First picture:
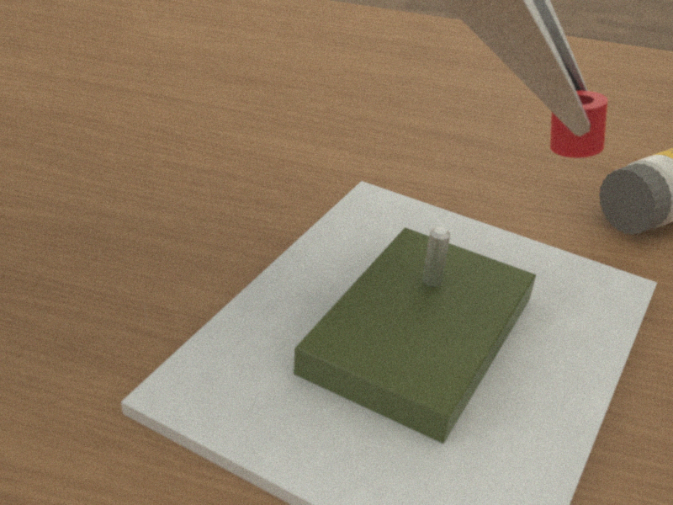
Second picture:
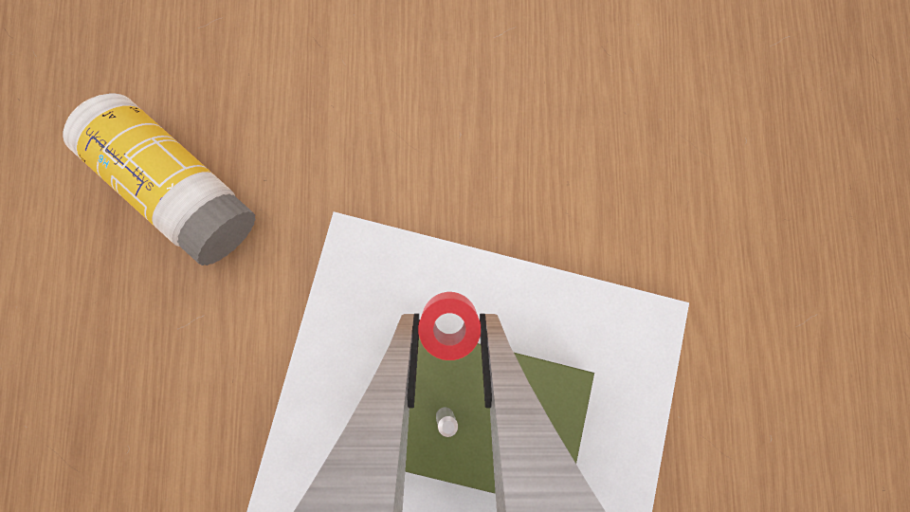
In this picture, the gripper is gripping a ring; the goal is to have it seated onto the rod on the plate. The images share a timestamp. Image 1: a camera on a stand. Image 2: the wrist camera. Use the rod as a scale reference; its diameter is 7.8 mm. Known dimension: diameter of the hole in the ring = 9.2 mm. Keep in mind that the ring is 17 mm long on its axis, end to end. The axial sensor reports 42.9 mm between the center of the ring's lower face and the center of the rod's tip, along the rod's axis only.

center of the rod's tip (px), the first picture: [440, 230]
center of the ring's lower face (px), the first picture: [576, 147]
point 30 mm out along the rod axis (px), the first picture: [452, 161]
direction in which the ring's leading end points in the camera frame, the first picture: [0.11, 0.86, 0.51]
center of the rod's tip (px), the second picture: [448, 427]
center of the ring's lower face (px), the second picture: [449, 319]
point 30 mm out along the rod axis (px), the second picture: [453, 444]
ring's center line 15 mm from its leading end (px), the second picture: [449, 328]
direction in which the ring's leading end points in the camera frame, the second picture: [0.00, -0.05, 1.00]
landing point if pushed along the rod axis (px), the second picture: [442, 321]
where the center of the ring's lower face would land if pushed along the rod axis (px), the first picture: [549, 249]
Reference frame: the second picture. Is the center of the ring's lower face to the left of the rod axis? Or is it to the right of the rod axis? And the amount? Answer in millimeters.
left, 2.1 mm
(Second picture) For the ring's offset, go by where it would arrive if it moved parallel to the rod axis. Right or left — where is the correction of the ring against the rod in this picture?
Right
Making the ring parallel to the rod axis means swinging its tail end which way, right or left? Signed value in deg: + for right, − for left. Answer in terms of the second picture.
3.5
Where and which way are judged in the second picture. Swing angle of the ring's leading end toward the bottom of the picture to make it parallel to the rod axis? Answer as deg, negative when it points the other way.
10.5
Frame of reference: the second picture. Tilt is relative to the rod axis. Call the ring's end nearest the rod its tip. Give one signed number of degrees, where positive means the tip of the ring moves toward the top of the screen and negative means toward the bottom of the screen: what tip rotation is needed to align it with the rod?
-10.5
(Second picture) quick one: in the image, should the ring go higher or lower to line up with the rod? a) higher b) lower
b
